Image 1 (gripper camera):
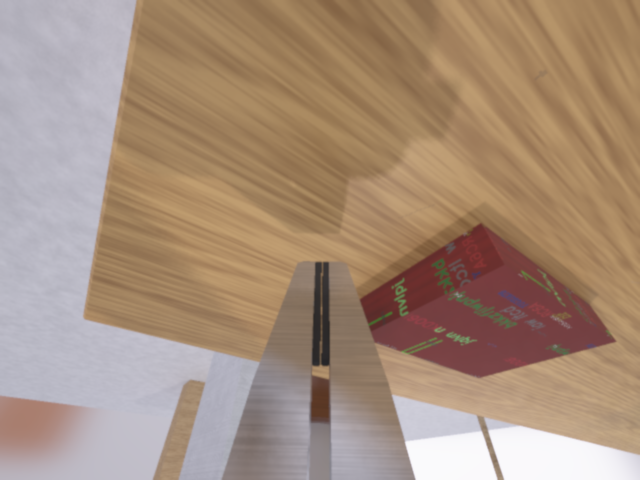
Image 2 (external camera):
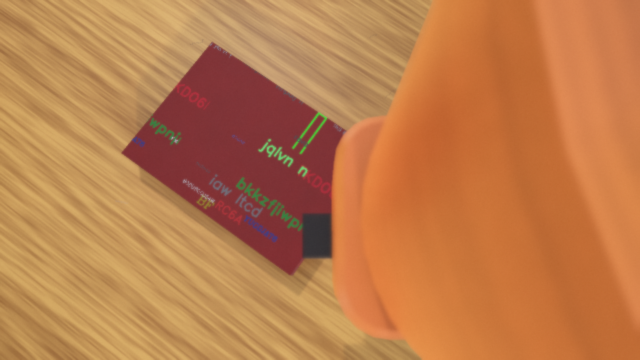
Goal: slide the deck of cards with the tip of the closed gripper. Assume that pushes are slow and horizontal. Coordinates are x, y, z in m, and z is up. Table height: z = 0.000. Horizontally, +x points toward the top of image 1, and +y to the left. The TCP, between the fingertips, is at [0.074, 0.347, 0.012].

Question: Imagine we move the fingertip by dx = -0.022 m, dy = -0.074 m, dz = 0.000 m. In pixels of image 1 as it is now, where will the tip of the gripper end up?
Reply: [494, 298]

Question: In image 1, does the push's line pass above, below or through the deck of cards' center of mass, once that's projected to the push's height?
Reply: Above it

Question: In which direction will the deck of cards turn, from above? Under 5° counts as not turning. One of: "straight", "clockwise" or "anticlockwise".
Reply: clockwise

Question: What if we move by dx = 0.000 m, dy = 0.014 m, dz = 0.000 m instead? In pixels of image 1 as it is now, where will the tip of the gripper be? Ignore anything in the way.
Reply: [283, 263]
